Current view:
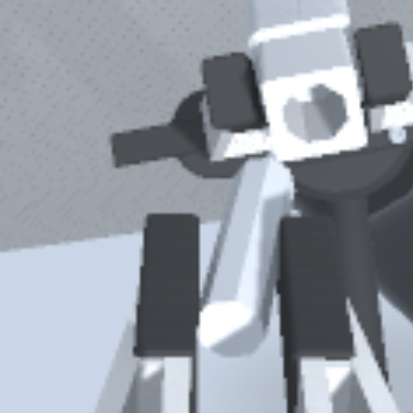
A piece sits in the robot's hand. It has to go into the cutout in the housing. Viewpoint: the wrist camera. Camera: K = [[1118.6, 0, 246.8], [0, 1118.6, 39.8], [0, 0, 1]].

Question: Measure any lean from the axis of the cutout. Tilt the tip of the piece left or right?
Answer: Left
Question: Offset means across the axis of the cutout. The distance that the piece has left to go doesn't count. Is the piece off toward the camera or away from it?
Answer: away
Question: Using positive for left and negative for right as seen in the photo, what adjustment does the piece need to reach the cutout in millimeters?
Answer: -9 mm
